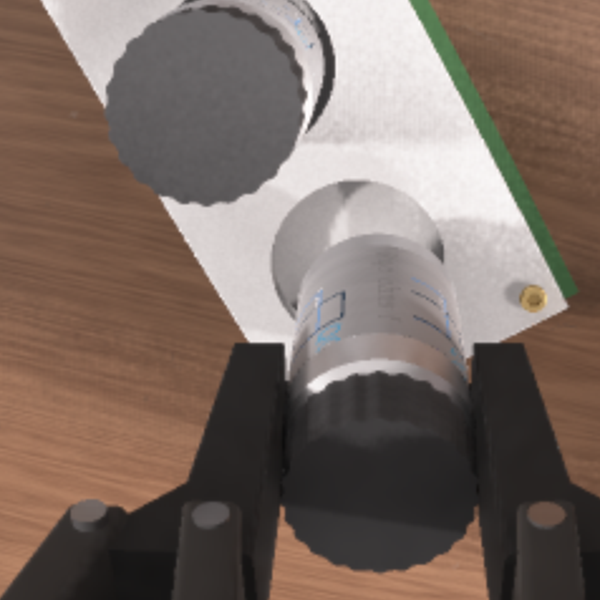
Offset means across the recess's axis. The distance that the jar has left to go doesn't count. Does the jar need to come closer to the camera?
Yes.
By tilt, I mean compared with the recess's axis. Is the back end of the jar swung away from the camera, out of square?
Yes
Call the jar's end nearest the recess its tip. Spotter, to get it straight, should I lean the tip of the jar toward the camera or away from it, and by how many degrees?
Away from the camera, 9.0°
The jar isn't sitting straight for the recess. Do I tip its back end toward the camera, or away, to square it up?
Toward
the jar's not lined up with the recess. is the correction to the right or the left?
to the left
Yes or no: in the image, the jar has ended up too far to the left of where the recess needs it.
No
